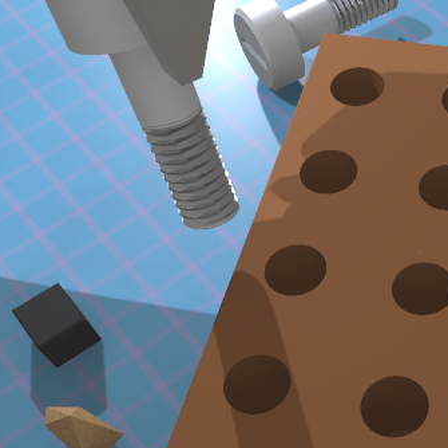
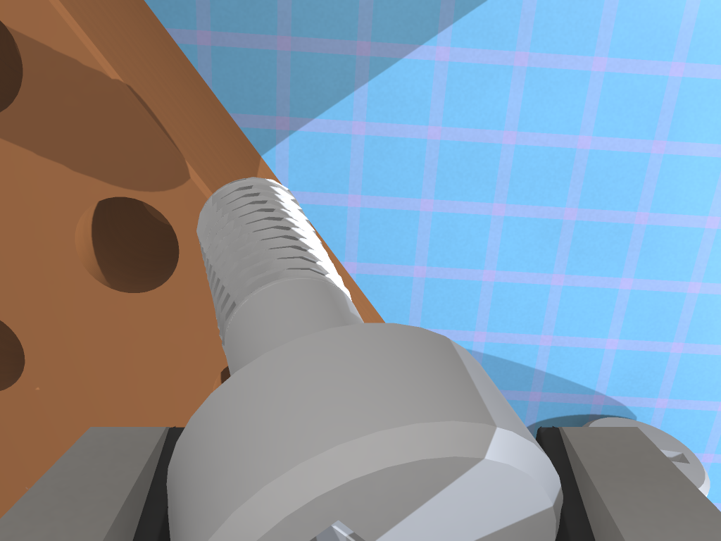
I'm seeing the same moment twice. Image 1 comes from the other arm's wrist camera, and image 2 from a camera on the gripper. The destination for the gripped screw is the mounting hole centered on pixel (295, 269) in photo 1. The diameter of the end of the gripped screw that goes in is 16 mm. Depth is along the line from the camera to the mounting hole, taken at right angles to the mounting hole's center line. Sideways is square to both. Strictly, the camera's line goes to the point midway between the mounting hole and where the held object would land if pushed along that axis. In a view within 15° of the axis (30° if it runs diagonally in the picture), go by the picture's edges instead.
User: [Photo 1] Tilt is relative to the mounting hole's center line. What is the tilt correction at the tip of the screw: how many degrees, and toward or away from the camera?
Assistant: 20° away from the camera

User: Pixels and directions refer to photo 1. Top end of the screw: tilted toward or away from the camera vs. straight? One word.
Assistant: away

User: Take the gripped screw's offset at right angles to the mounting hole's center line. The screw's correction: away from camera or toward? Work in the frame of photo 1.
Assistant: Toward the camera.

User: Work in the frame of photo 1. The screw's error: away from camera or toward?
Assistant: Away from the camera.

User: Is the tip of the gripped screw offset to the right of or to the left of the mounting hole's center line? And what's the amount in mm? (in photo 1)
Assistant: left, 16 mm
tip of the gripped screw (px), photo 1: x=212, y=214
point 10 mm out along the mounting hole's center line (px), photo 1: x=287, y=246
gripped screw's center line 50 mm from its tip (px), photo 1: x=131, y=19
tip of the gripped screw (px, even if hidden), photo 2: x=250, y=224
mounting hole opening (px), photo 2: x=127, y=246
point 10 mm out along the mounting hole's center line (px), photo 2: x=106, y=270
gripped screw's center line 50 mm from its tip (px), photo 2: x=348, y=478
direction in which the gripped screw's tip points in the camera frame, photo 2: [-0.31, -0.50, 0.81]
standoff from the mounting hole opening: 11 mm
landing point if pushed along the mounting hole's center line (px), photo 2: x=260, y=202
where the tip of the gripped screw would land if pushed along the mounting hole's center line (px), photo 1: x=223, y=239
